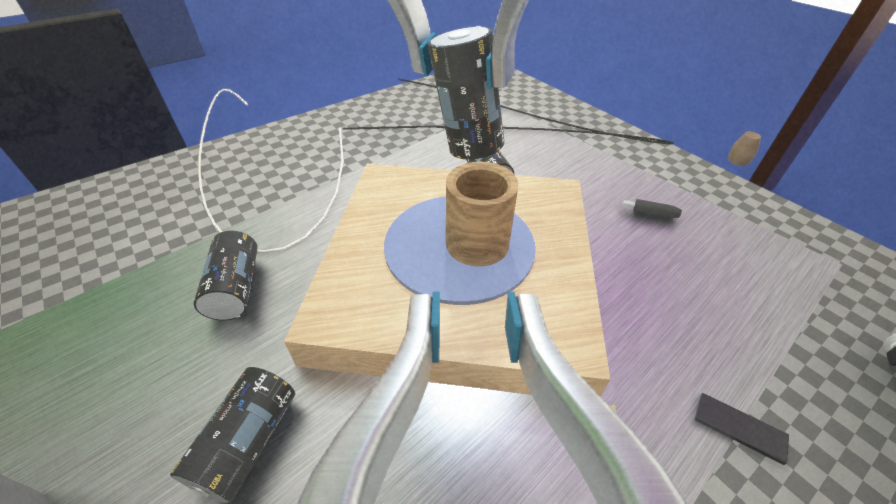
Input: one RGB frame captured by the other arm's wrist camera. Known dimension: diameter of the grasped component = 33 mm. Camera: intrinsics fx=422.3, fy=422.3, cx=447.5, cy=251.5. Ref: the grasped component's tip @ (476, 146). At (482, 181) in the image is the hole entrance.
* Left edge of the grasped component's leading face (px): (449, 150)
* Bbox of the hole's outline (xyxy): [456, 167, 508, 198]
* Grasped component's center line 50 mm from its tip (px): (462, 58)
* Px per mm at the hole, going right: 1.5
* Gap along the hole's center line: 28.3 mm
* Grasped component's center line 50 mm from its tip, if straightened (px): (482, 60)
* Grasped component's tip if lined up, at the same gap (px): (485, 143)
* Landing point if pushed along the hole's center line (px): (474, 185)

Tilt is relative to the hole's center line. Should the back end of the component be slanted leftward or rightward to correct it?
It should be slanted rightward.

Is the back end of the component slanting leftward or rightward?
It slants leftward.

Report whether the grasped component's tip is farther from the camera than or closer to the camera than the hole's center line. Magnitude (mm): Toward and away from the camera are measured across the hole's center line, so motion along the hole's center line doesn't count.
Closer, 3.9 mm

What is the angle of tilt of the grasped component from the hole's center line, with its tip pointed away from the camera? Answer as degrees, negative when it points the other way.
-5.0
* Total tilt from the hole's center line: 12.7°
